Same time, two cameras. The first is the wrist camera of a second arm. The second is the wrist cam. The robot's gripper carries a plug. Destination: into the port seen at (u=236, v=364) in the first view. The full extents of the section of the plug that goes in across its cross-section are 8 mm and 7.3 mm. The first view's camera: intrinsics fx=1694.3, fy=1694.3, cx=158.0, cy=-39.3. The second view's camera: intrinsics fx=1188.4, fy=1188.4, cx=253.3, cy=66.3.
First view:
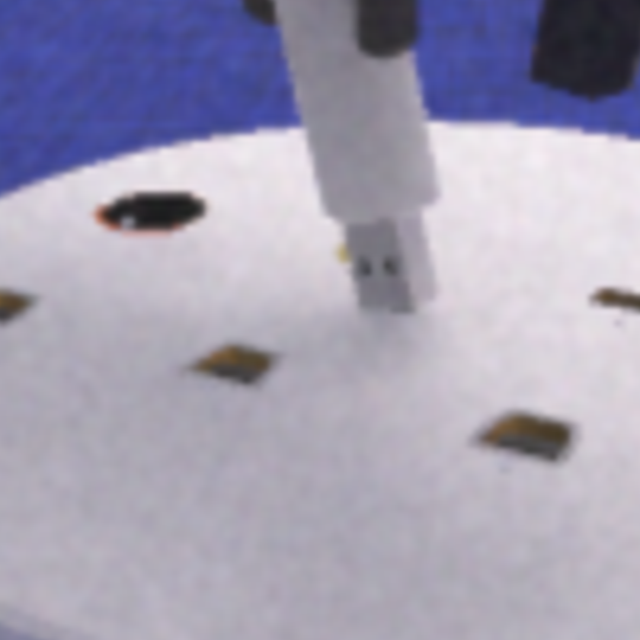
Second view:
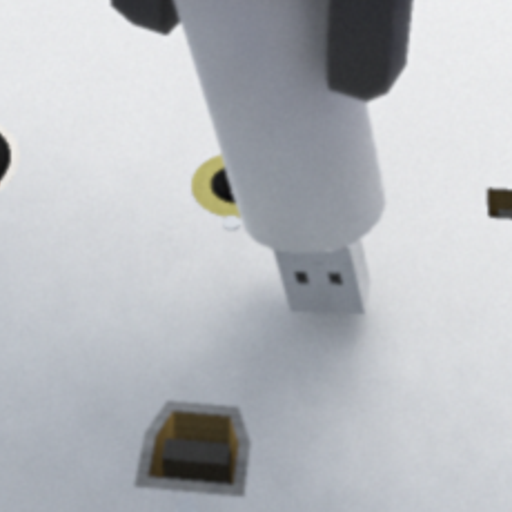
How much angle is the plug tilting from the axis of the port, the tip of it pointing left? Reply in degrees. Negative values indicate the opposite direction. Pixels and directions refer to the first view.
-10
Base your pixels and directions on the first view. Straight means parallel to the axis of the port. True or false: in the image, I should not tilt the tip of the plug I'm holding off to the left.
False
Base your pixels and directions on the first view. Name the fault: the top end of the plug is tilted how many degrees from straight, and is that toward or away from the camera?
7 degrees away from the camera
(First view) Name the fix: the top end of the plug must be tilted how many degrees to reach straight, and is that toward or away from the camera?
7 degrees toward the camera
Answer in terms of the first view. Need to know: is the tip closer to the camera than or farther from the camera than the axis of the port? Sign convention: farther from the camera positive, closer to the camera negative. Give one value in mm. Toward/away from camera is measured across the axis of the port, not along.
+10
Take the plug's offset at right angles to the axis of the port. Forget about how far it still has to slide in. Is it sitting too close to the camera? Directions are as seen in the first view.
No
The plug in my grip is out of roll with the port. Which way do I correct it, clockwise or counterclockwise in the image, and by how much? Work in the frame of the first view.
Counterclockwise, by 7°.
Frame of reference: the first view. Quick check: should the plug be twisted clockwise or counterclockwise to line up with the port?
counterclockwise
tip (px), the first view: (404, 301)
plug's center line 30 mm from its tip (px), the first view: (350, 62)
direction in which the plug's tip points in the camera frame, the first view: [0.23, 0.97, 0.10]
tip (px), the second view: (333, 287)
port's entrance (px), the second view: (196, 446)
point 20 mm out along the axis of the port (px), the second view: (188, 314)
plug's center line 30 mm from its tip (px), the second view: (279, 70)
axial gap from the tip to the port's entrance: 2 mm
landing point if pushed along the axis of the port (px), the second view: (332, 302)
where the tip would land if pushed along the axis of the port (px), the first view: (404, 320)
